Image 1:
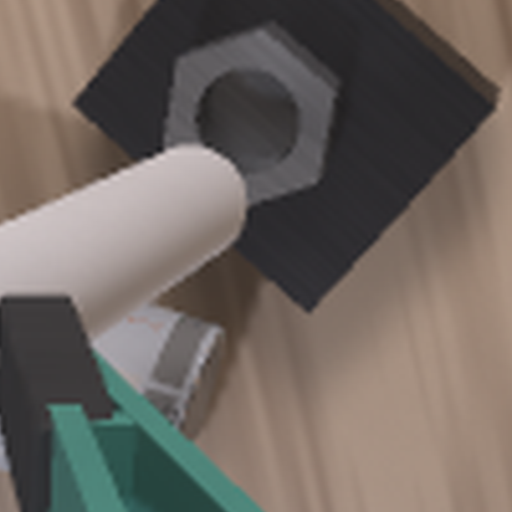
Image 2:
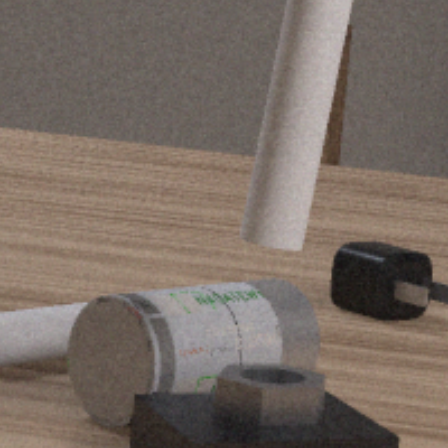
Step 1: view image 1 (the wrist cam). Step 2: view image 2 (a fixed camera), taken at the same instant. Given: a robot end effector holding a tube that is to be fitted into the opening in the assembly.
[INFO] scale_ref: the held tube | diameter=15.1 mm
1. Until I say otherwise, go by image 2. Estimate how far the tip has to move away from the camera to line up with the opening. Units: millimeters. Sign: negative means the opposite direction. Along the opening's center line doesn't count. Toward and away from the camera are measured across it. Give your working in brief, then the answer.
Image 2: tip at [270, 242], opening at [272, 375]
Image 1: tip at [191, 202], opening at [247, 121]
Let g be the gap along the axis, d the offset away from image 2's camera, and s the offset to the right in image 2
s ≈ -3.4 mm
In image 2 it looks 30.8 mm out along the axis: 0.98 g + 0.22 d = 30.8
In image 1 it looks 12.9 mm out along the axis: 0.27 g + 0.9 d - 0.35 s = 12.9
Solving: g = 30.6 mm, d = 3.8 mm
=> -3.8
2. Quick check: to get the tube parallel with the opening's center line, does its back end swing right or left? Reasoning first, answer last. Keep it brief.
Tip at [270, 242]
50 mm back along its center line: [312, 36]
If it were straight, that would be at [291, 32]
The difference has a component of 22.0 px right
At about 4.24 px/mm, that's 22.0 / 4.24 = 5.2 mm
Its back end leans asin(5.2 / 50) = 6° that way, so its tip points left
=> Left
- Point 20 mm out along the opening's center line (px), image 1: [221, 149]
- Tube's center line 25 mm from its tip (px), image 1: [137, 233]
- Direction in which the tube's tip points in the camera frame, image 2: [-0.20, 0.98, 0.00]
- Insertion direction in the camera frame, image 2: [-0.10, 0.99, 0.02]
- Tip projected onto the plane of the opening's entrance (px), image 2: [258, 370]
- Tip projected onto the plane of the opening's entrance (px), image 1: [234, 153]
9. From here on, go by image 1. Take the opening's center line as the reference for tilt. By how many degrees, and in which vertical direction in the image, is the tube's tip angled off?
5° down
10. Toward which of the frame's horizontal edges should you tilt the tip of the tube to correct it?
Toward the top edge
